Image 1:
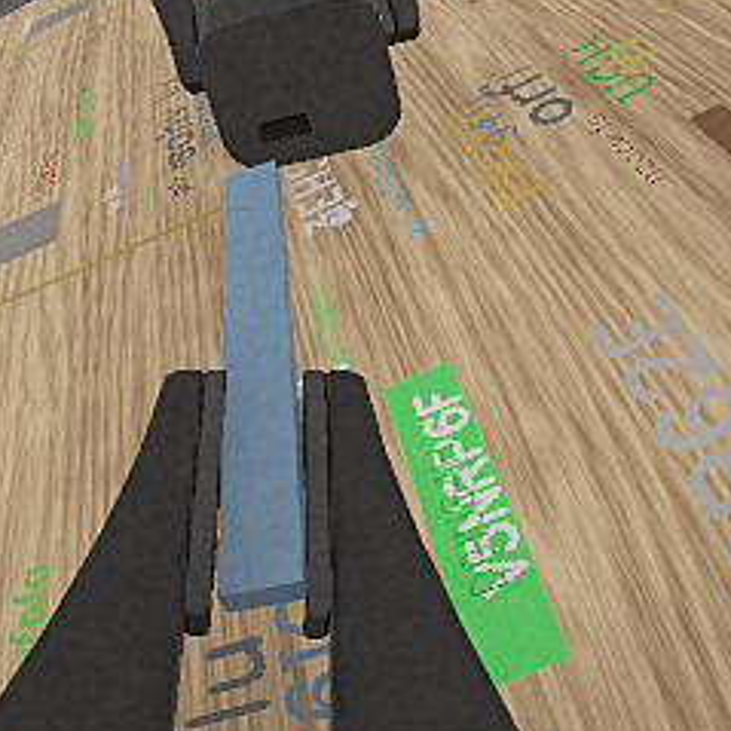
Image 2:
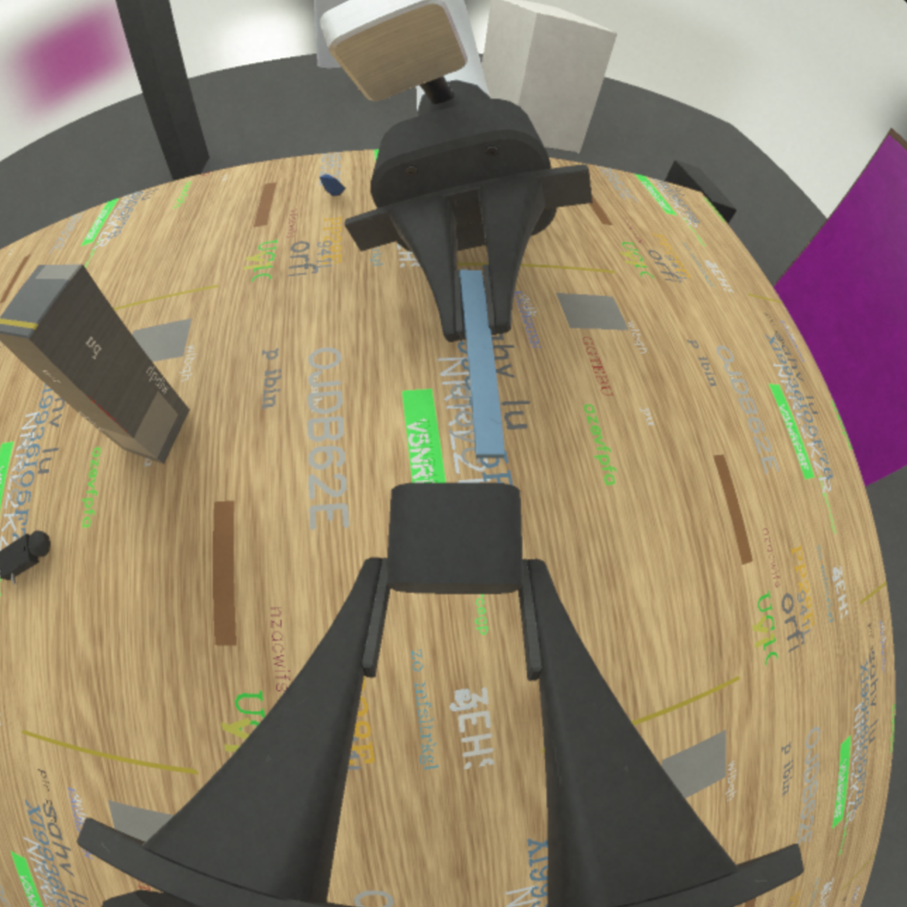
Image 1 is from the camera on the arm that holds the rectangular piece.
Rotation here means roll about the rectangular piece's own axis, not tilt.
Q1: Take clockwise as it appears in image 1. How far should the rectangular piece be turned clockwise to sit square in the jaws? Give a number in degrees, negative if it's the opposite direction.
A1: 19

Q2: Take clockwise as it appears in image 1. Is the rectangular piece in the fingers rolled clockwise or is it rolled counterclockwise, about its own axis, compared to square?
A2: counterclockwise
